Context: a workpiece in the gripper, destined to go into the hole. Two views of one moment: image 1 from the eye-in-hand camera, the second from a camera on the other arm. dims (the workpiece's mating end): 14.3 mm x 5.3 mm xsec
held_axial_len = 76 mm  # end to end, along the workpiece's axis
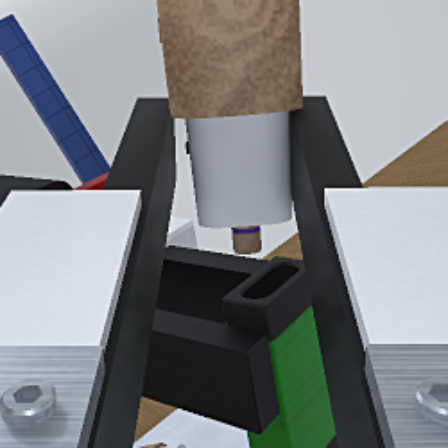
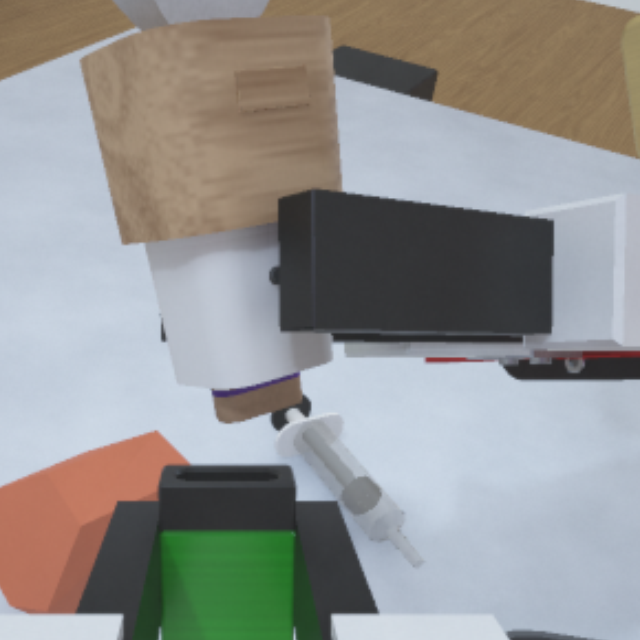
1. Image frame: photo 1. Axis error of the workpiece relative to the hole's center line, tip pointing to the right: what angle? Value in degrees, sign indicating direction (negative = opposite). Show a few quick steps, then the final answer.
Tip at [247, 244]
30 mm back along its center line: [235, 88]
If it were straight, that would be at [220, 92]
The difference has a component of 15.5 px to the right
At about 5.37 px/mm, that's 15.5 / 5.37 = 2.9 mm
Its tail end leans asin(2.9 / 30) = 6° that way, so its tip points to the left
Answer: -6

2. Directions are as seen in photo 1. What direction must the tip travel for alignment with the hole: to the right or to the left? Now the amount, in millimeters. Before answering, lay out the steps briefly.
Tip at [247, 244], hole at [270, 279]
Gap along the axis ≈ 9.7 mm
Pushed straight in, it lands at [255, 290]
Its miss has a component of 16.7 px to the left
Scale that way ≈ 5.1 px/mm
Offset = 16.7 / 5.1 = 3.3 mm
Answer: 3.3 mm right

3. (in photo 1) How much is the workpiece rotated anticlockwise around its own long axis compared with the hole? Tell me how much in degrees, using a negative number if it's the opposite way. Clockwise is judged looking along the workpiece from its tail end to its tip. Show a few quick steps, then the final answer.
Across its tip, its midline runs from [234, 245] to [260, 243]
Matched to the hole, that would run from [237, 242] to [258, 245]
So it's rolled about 36° anticlockwise
Answer: 36

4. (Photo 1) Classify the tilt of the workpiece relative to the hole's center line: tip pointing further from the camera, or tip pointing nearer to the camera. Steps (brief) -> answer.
If it were straight, the workpiece would be seen about 67° from end-on
It's seen about 75° from end-on
Its tail end leans 75 - 67 = 8° further from the camera, so its tip points nearer to the camera
Answer: Nearer

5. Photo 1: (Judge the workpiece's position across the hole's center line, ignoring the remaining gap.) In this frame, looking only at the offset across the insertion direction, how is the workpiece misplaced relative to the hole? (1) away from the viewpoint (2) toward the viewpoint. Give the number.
2

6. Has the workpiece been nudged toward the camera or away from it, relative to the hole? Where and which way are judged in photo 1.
Toward it
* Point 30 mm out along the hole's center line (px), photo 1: [245, 135]
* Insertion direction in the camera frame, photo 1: [0.17, 0.97, 0.19]
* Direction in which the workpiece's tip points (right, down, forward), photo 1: [0.08, 0.99, 0.07]
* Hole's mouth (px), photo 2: [227, 474]
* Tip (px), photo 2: [260, 410]
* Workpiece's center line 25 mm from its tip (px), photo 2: [234, 235]
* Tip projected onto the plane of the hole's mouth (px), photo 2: [260, 474]

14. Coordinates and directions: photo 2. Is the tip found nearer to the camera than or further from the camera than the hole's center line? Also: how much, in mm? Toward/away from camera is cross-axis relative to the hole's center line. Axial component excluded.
0.3 mm nearer
